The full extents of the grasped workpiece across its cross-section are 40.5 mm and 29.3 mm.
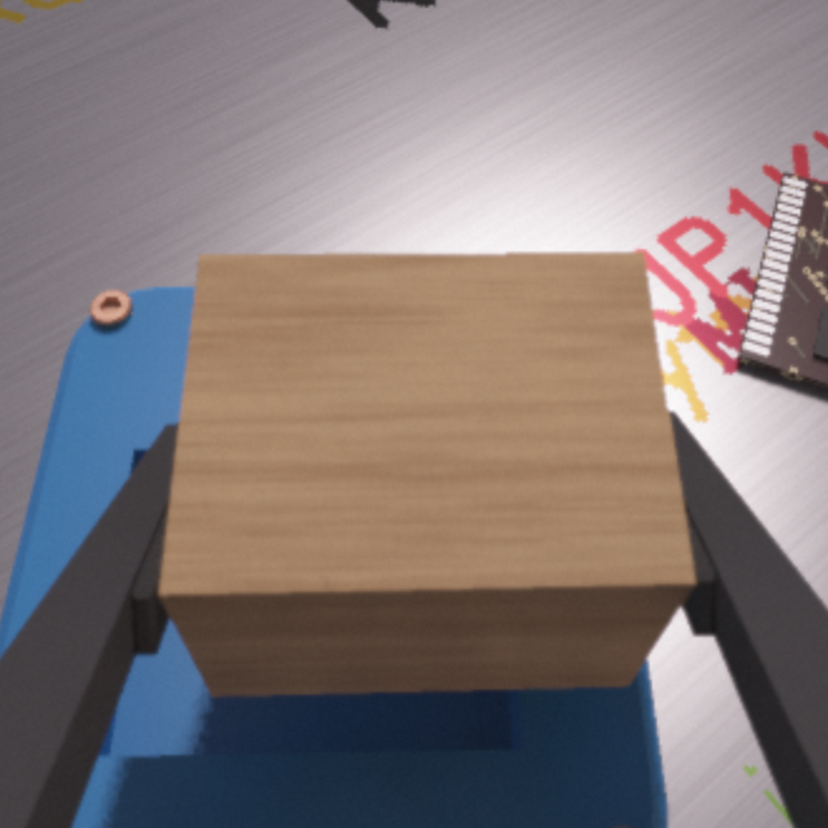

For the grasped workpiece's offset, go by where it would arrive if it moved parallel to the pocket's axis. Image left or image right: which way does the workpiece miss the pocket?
Image right
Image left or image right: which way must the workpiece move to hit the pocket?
Image left
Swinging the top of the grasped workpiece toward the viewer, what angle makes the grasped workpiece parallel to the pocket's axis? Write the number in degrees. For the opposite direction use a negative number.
-7
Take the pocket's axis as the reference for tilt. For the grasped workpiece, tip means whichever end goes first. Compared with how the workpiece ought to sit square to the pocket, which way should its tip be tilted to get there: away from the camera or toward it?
Toward it
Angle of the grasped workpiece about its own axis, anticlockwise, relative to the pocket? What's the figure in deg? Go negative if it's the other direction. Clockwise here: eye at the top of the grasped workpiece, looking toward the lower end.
1
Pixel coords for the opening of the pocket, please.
(311, 586)
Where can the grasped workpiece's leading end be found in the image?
(419, 537)
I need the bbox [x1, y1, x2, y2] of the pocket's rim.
[77, 445, 521, 757]
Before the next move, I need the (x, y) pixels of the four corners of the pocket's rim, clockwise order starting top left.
(134, 449), (504, 445), (521, 749), (77, 757)
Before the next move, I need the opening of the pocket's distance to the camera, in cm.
14.4 cm
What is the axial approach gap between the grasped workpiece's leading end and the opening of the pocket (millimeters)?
11.9 mm
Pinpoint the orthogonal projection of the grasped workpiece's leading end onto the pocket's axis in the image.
(304, 538)
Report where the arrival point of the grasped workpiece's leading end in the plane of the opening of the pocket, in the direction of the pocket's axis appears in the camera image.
(419, 585)
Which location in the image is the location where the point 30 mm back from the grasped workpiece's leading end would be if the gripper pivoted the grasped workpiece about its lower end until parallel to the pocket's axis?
(420, 384)
